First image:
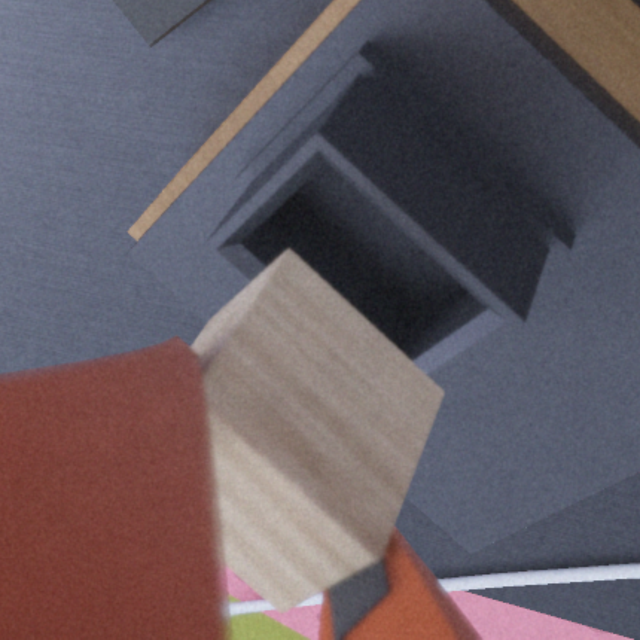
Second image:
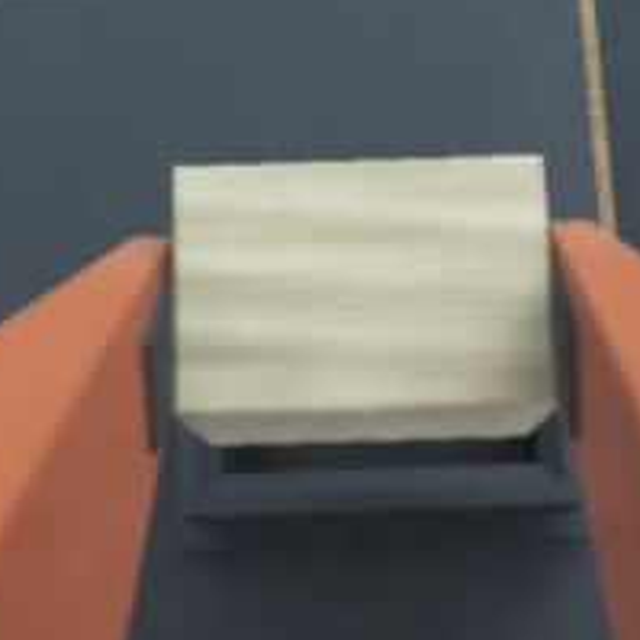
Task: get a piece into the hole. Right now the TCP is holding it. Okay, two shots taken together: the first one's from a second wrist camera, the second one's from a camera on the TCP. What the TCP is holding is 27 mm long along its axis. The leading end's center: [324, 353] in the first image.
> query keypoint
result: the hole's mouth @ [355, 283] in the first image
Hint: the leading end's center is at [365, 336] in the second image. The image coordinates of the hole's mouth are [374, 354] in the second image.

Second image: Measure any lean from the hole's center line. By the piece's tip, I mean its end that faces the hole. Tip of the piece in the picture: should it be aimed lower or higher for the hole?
lower

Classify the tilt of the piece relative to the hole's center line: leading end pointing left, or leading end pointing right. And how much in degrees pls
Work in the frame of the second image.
1° left

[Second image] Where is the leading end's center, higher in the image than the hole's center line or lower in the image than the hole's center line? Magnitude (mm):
1.0 mm lower
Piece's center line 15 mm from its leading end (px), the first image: [281, 432]
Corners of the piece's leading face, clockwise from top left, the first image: [210, 318], [289, 247], [445, 390], [355, 450]
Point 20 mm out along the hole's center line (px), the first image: [303, 380]
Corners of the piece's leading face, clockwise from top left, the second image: [211, 241], [512, 231], [525, 435], [213, 445]
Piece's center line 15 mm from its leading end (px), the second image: [363, 310]
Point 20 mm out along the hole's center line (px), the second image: [368, 313]
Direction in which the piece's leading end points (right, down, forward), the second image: [0.03, 0.32, 0.95]
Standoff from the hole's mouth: 15.2 mm
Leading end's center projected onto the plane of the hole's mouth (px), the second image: [370, 365]
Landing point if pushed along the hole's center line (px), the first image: [362, 282]
